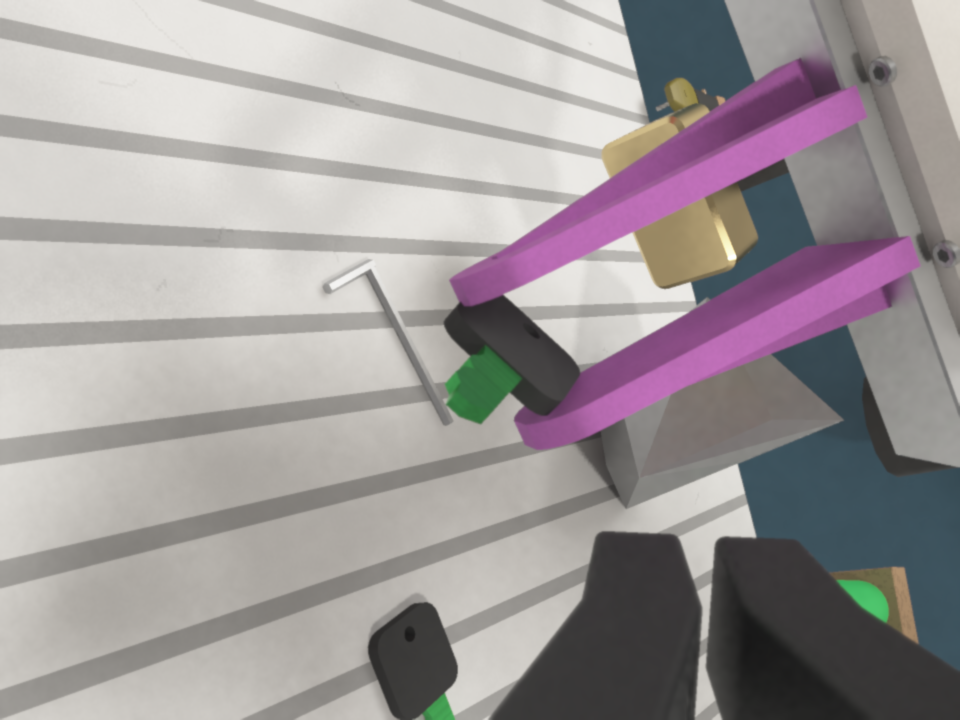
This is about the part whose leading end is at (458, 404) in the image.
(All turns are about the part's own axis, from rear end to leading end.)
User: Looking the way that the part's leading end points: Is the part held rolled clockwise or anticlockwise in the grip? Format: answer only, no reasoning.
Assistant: clockwise

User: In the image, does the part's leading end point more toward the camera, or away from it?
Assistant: toward
